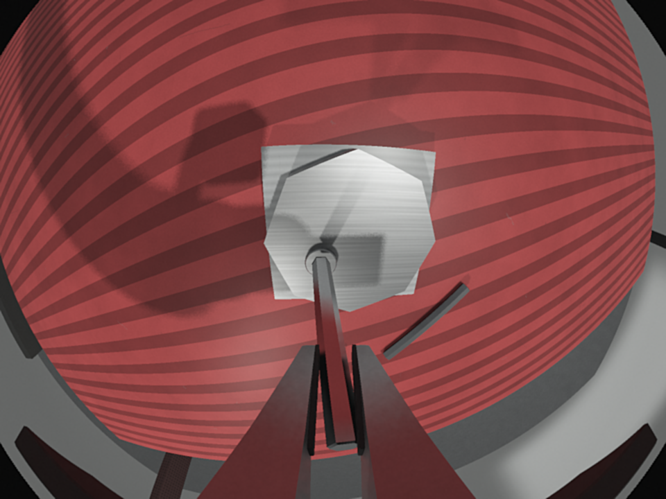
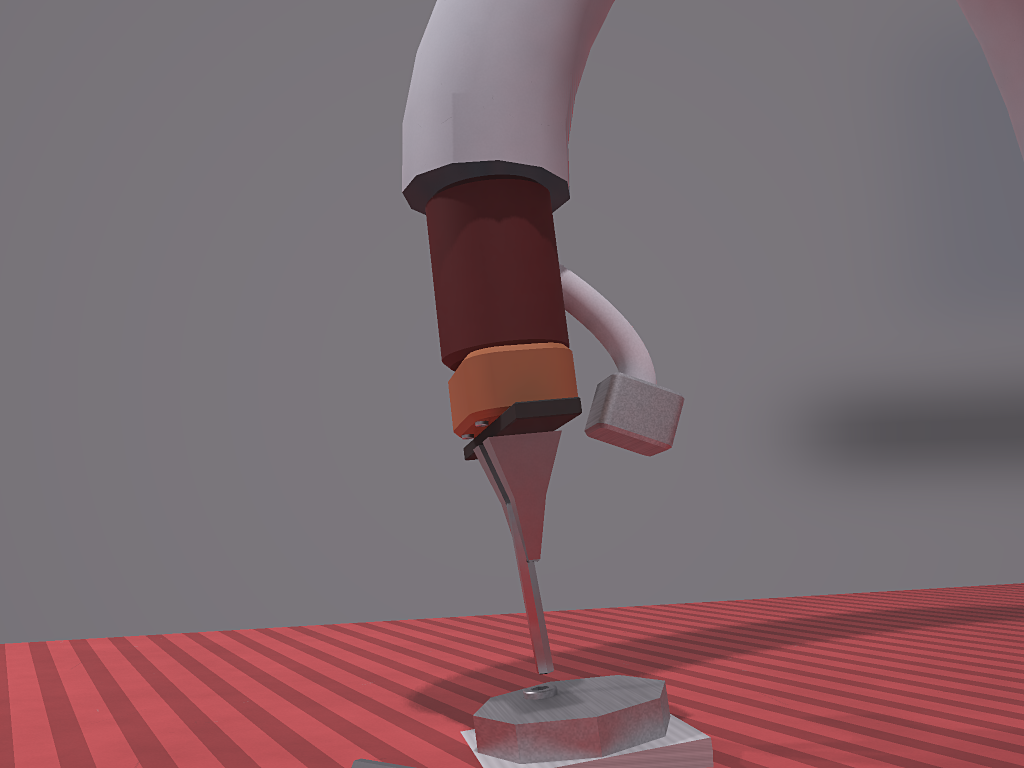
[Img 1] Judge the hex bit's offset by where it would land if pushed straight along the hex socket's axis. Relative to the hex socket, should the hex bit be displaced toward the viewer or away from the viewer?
Away from the viewer

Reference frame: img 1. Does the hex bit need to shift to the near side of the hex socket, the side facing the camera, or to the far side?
far

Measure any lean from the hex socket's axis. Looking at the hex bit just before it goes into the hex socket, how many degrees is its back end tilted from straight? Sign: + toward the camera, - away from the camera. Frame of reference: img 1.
-3°

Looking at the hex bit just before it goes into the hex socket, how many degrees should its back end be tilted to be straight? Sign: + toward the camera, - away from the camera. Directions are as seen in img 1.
+3°

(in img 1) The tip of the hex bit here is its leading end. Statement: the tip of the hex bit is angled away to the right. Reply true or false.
false
